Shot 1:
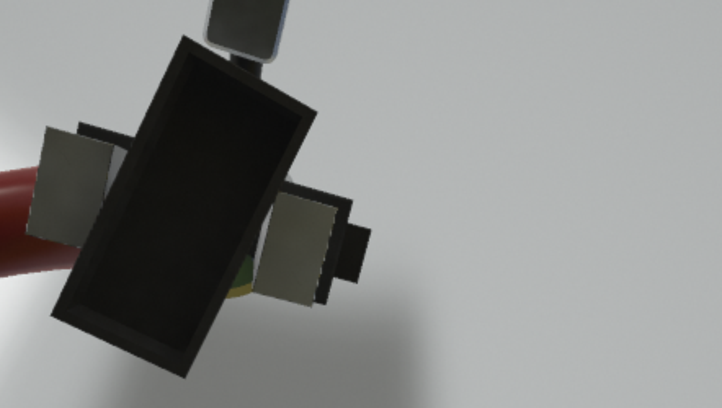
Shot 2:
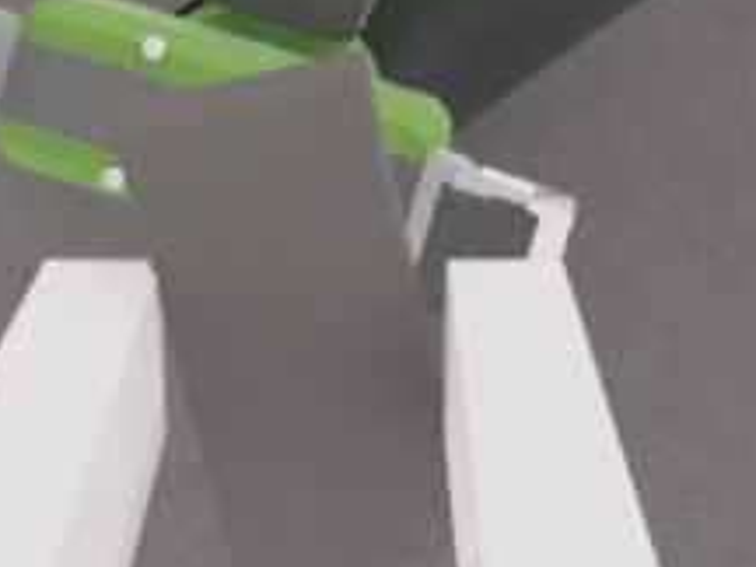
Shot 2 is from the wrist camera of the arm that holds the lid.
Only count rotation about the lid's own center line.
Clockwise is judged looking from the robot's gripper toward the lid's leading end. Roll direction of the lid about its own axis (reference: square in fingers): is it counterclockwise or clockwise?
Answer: counterclockwise
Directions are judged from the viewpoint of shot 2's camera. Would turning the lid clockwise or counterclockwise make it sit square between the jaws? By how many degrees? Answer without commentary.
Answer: 13° clockwise
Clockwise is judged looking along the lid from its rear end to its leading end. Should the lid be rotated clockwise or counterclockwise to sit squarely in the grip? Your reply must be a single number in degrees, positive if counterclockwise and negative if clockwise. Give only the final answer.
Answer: -13
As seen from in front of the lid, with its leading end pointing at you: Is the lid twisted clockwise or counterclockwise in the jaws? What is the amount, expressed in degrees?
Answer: 13° clockwise
